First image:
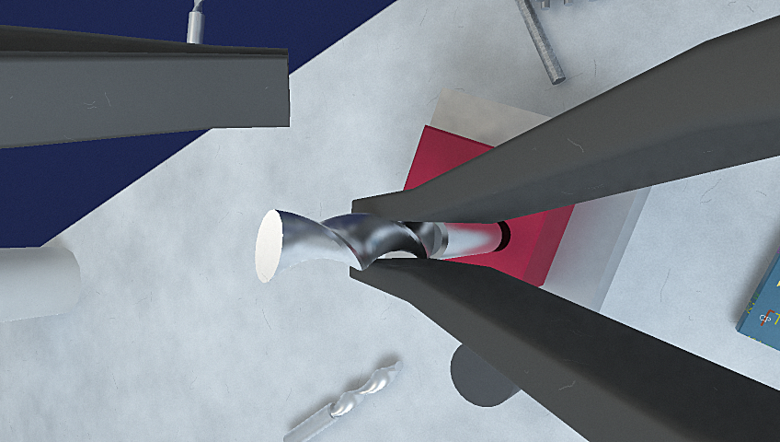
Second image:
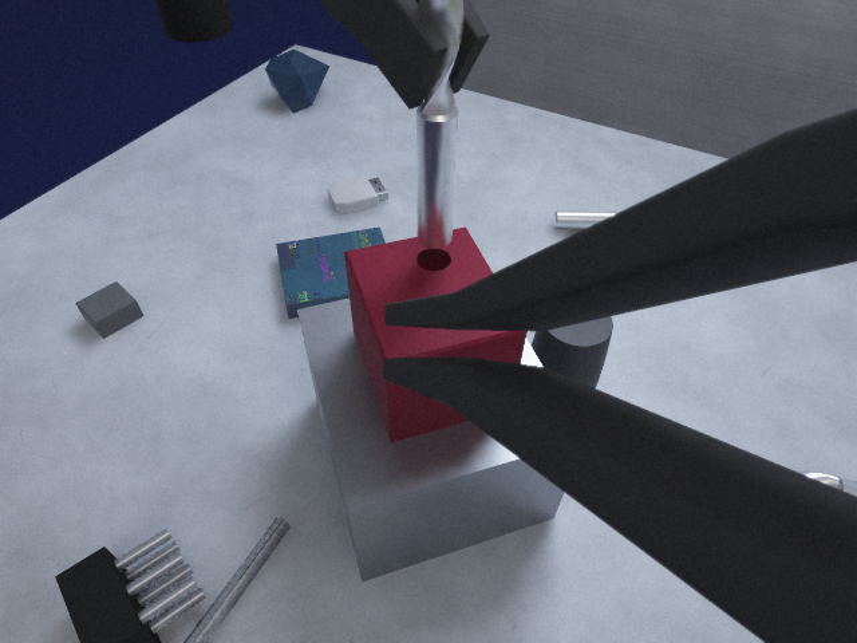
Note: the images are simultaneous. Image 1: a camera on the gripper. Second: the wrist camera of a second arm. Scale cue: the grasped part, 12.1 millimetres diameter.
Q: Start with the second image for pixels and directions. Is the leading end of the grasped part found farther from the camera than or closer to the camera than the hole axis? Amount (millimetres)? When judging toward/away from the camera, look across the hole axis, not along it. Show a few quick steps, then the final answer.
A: The second image: leading end at [434, 239], hole at [433, 259]
The first image: leading end at [485, 235], hole at [493, 234]
Let g be the gap along the axis, d the offset away from the second image's camera, and s the offset to the right in the second image
s ≈ 0.0 mm
In the second image it looks 6.6 mm out along the axis: 0.75 g + 0.66 d = 6.6
In the first image it looks 2.7 mm out along the axis: 0.31 g - 0.68 d + 0.66 s = 2.7
Solving: g = 8.8 mm, d = 0.0 mm
=> 0.0 mm
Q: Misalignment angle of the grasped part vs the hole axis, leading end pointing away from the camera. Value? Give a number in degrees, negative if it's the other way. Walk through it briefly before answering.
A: Leading end at [434, 239]
50 mm back along its center line: [438, 101]
If it were straight, that would be at [438, 101]
The difference has a component of 0.0 px closer to the camera
At about 1.73 px/mm, that's 0.0 / 1.73 = 0.0 mm
Its back end leans asin(0.0 / 50) = 0° that way
=> 0
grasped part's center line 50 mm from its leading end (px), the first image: [422, 238]
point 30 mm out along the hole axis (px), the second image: [435, 188]
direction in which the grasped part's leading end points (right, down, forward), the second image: [-0.01, 0.68, 0.74]
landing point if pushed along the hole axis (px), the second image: [433, 259]
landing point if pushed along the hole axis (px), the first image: [493, 234]
